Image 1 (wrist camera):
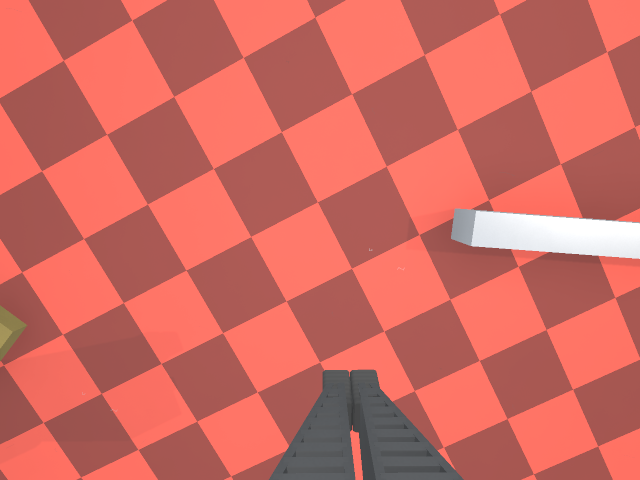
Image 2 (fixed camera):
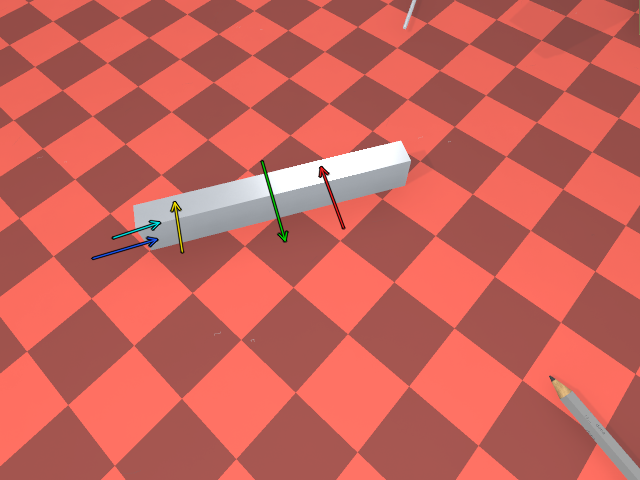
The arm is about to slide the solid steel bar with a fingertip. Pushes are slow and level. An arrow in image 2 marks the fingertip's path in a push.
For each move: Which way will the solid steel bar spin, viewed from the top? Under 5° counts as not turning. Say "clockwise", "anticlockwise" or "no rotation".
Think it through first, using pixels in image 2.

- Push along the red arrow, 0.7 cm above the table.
Center of mass: [277, 194]
Path: [343, 227] to [321, 167]
Looking along the push, its line passes 4.2 cm right of the center of mass.
Pushing on the right turns it counterclockwise.
Answer: anticlockwise
